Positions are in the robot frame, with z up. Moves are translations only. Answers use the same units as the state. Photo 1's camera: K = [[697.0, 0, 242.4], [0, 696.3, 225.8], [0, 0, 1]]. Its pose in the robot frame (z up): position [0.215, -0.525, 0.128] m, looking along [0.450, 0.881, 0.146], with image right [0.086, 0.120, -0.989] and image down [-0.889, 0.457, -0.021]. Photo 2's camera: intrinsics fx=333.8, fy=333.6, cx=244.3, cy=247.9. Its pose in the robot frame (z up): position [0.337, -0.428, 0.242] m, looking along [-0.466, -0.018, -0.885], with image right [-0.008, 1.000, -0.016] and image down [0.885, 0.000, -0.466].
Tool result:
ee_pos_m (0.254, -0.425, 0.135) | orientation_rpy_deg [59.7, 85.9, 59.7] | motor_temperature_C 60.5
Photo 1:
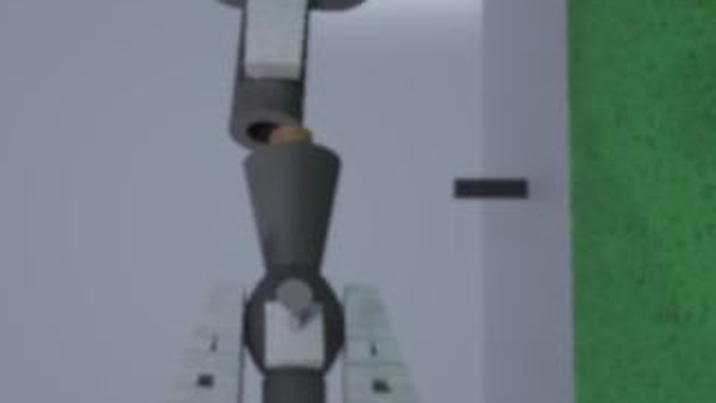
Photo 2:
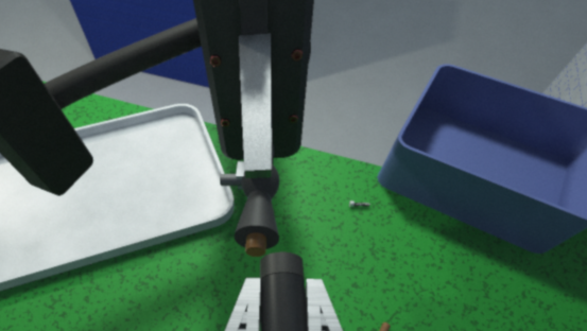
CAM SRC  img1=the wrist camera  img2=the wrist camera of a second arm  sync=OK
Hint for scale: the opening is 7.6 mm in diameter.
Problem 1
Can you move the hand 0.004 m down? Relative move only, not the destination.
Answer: (0.000, 0.000, -0.004)
